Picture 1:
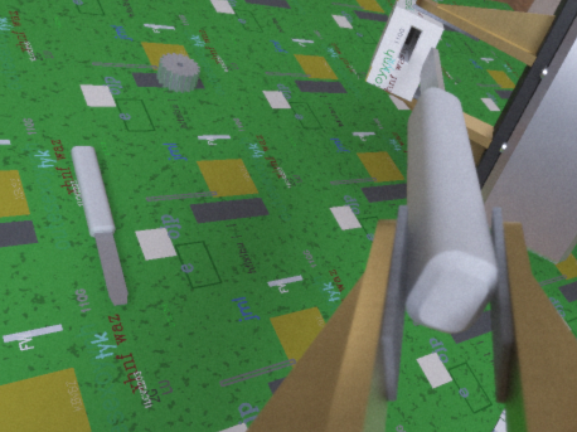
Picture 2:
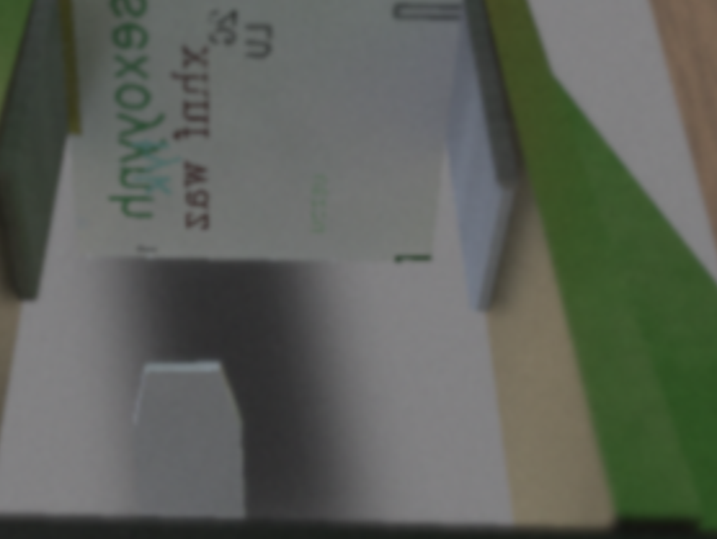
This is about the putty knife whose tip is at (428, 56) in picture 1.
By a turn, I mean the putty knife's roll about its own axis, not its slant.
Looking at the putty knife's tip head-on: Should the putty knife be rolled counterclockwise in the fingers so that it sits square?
no

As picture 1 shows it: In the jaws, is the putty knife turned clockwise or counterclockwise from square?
clockwise

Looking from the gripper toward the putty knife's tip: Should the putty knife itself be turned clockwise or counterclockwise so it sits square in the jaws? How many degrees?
counterclockwise, 26°
